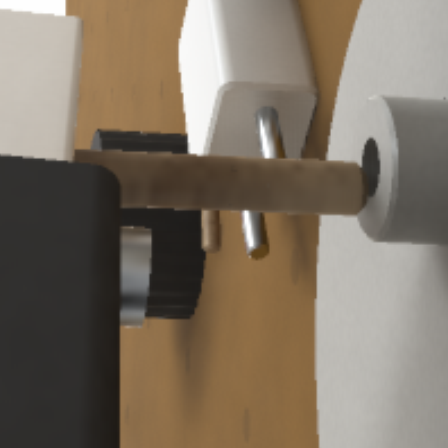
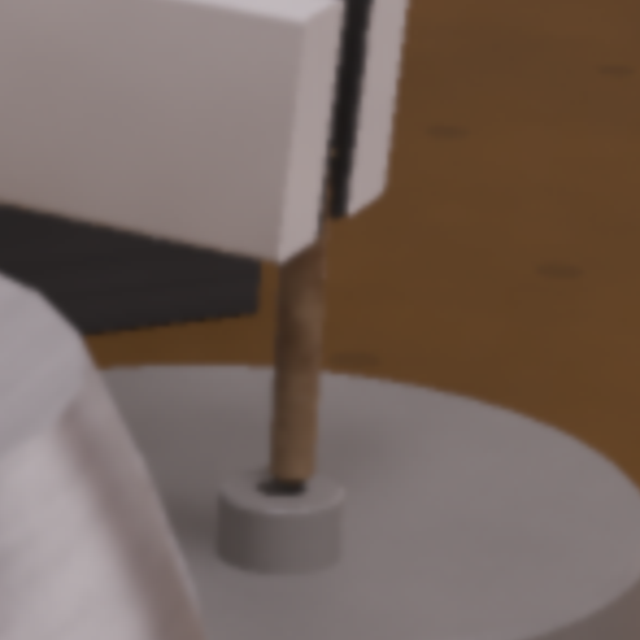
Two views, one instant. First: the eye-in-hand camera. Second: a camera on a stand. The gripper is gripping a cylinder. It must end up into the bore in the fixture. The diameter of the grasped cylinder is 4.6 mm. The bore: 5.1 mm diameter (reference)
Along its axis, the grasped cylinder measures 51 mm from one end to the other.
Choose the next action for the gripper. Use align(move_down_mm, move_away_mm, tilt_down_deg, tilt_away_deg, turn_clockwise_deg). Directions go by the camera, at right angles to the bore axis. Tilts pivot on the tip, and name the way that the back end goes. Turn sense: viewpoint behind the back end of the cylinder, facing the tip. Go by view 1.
align(-1.9, -1.4, 0, -1, 0)
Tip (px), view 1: (363, 189)
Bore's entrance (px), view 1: (370, 167)
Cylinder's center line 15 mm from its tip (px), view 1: (195, 181)
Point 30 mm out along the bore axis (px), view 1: (26, 148)
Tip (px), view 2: (291, 479)
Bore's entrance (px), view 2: (281, 488)
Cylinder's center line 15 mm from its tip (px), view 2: (298, 333)
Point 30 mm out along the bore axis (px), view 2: (291, 192)
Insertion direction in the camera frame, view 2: [-0.04, 0.95, 0.30]
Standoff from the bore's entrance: 0.0 cm
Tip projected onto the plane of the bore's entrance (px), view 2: (291, 481)
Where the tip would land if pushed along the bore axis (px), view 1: (365, 189)
